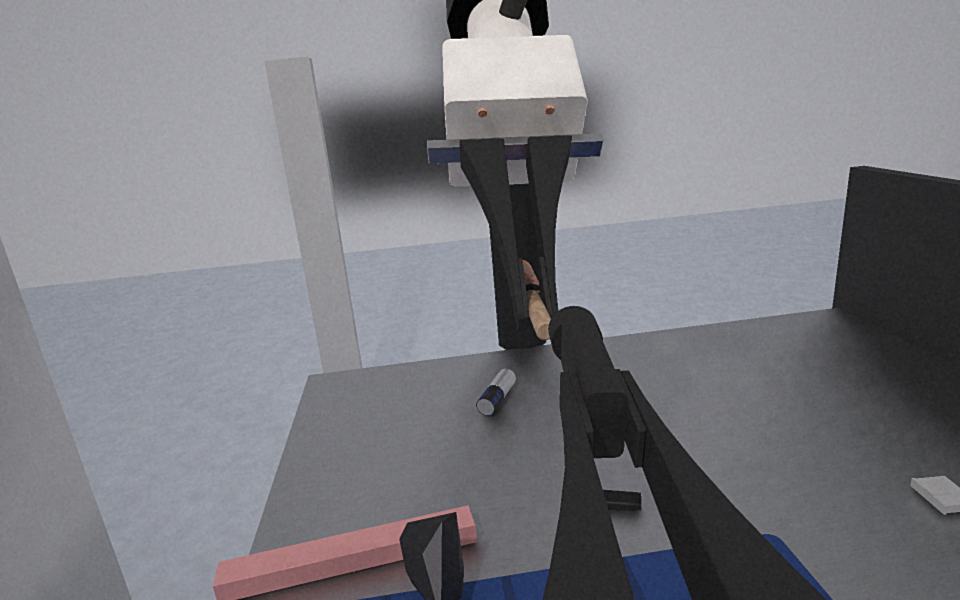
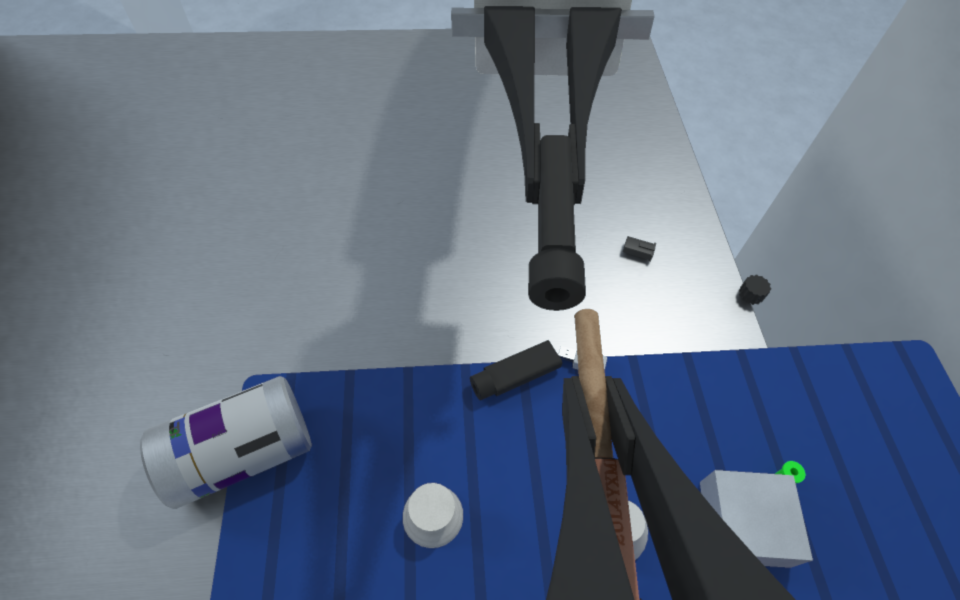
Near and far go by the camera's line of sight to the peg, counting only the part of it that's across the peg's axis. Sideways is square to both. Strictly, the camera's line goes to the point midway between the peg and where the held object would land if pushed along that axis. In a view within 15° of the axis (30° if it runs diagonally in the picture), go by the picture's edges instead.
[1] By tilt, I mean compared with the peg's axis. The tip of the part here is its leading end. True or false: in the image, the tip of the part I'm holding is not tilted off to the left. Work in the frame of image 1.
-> True
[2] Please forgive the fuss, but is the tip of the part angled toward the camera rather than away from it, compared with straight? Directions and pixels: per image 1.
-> Yes
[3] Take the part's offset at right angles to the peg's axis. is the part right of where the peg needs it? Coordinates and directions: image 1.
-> yes
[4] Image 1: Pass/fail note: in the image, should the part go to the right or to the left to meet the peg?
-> To the left
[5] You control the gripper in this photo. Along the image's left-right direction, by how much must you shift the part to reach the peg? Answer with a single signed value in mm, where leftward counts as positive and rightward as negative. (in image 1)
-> +10 mm
